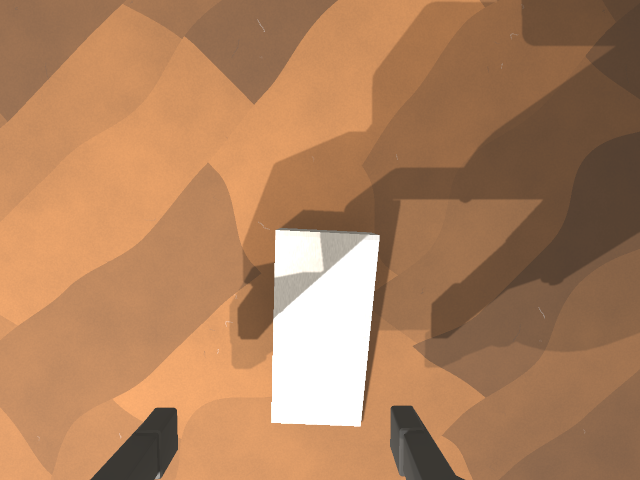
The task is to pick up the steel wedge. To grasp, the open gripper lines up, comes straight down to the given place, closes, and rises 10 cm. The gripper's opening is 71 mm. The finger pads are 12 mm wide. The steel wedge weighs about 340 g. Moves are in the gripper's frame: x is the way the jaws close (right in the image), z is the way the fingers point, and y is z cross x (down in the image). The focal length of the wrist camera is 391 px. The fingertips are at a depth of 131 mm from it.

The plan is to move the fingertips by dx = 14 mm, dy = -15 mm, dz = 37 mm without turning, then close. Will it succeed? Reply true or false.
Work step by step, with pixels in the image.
Open fingertips: [241, 346] and [406, 345]
Their height above the table: 6 mm
Way in: clear.
The fingers overlap it by 7 mm from their tips.
Width at the pads: 39 mm
Once gripped, the pads press on it head-on.
Weight: about 340 g
Center of mass: [322, 306], 17 mm horizontally from the middle of where it's gripped
The pads can hold that.
Answer: true
